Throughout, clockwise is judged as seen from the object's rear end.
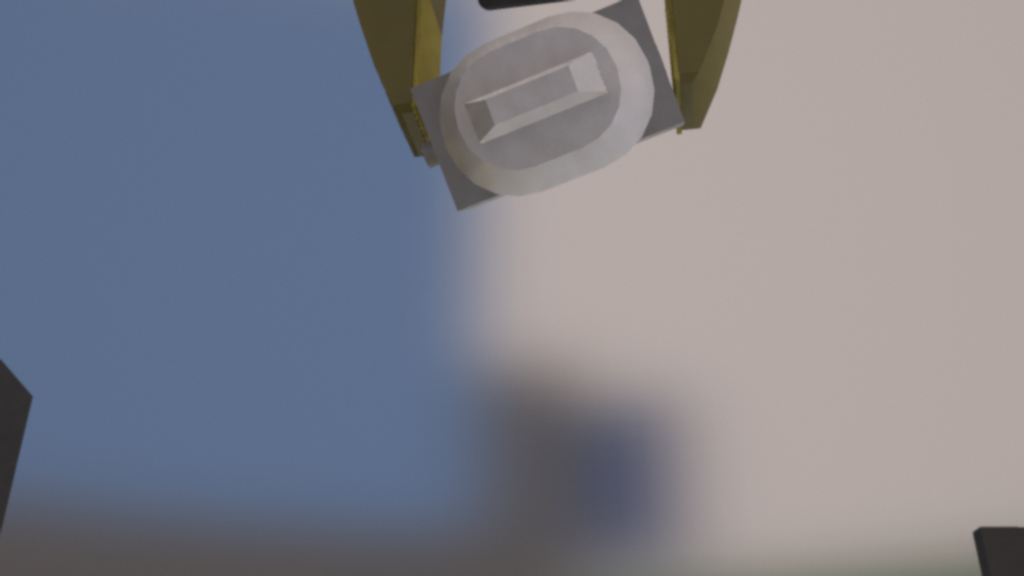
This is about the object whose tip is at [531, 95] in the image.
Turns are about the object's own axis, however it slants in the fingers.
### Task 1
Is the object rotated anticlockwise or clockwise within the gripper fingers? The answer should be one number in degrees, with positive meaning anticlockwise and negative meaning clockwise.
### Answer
-16
